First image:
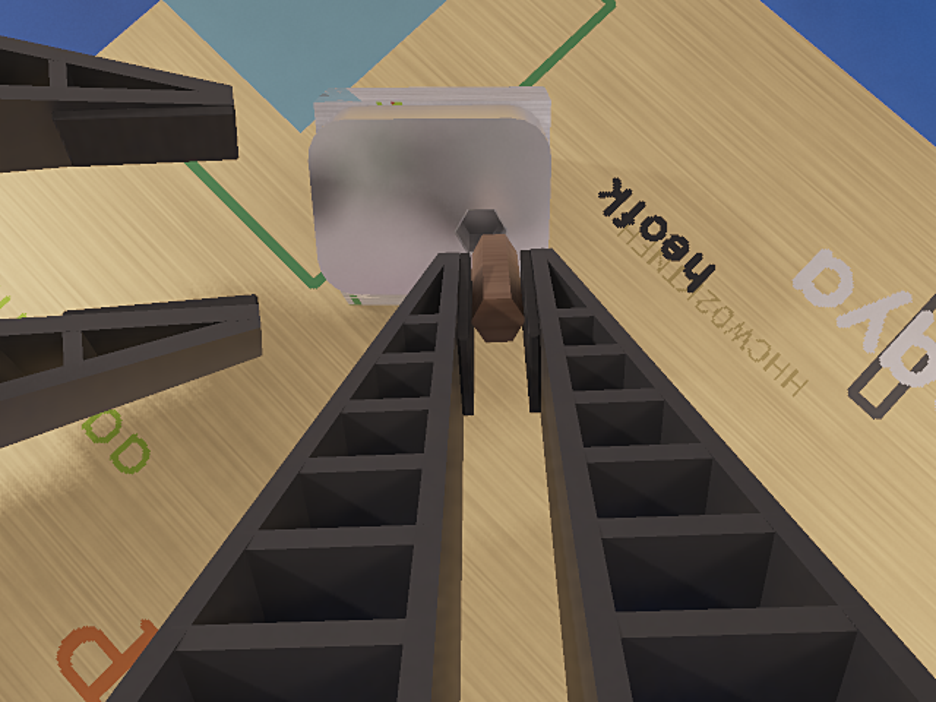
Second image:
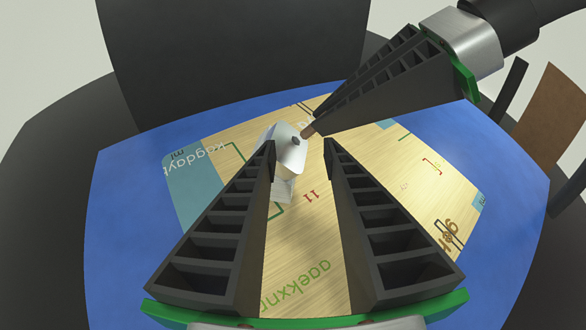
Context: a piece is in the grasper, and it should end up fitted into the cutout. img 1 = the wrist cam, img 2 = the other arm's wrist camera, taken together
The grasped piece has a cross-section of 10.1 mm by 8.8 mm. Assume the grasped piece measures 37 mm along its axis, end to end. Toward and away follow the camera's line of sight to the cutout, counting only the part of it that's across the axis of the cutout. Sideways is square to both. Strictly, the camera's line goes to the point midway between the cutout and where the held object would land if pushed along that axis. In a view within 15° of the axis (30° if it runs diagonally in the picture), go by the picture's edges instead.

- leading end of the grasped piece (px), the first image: x=494, y=253
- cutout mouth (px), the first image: x=481, y=232
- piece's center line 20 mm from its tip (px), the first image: x=496, y=286
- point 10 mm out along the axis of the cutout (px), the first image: x=481, y=246
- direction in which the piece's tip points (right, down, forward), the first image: [0.01, -0.44, 0.90]
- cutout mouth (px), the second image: x=296, y=140
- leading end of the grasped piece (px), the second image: x=303, y=135
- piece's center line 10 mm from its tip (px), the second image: x=309, y=130
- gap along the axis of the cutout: 8.2 mm
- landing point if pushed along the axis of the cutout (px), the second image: x=298, y=140
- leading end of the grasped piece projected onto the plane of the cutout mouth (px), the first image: x=493, y=241

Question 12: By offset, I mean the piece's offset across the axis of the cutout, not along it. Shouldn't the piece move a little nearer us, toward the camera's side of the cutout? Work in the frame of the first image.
Yes

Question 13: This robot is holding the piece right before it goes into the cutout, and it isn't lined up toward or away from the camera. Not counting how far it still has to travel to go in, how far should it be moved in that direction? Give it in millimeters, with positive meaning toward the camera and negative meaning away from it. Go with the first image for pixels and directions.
+2.4 mm

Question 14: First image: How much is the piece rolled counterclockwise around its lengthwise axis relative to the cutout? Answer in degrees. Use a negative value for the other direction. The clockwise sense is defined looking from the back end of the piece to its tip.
3

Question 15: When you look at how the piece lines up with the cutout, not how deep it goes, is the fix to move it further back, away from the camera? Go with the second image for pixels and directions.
No
